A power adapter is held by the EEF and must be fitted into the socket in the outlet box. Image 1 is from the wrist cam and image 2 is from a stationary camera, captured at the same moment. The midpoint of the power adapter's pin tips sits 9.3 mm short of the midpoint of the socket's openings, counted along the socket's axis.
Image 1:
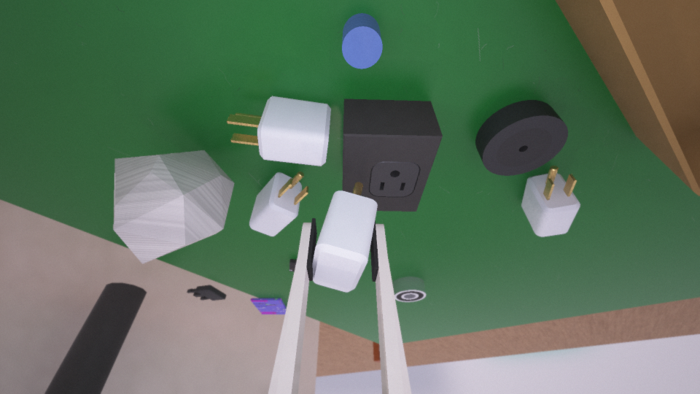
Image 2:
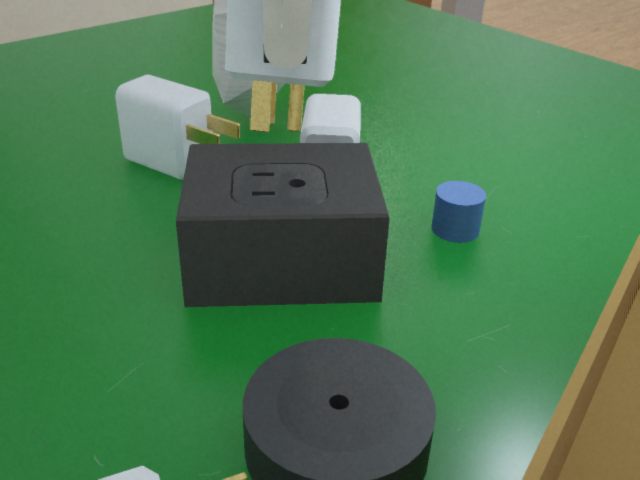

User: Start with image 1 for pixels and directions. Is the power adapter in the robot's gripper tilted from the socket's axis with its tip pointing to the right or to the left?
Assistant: right

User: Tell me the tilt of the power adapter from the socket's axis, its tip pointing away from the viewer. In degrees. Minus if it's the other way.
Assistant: 6

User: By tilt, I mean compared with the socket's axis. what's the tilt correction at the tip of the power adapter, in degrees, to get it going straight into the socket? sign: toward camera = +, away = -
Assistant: +6°

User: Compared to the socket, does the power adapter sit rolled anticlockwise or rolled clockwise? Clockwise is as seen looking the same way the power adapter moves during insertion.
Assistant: clockwise

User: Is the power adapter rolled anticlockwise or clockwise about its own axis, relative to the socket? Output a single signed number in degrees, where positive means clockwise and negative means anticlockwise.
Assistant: 9

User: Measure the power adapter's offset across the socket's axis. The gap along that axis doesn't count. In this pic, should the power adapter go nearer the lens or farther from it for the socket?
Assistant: Farther

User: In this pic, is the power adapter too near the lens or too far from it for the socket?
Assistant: Too near
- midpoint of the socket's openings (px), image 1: [393, 180]
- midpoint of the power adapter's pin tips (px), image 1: [357, 191]
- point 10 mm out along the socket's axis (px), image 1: [395, 193]
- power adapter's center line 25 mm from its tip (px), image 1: [348, 224]
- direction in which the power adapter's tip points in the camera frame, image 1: [0.20, -0.70, 0.69]
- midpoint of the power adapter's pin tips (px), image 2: [277, 128]
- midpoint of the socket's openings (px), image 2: [279, 183]
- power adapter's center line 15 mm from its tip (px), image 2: [280, 84]
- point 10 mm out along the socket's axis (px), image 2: [278, 155]
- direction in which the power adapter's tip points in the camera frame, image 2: [-0.09, 0.93, 0.37]
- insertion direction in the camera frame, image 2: [-0.03, 0.83, 0.55]
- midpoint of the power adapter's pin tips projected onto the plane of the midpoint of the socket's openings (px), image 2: [277, 152]
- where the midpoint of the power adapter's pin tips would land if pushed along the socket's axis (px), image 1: [356, 180]
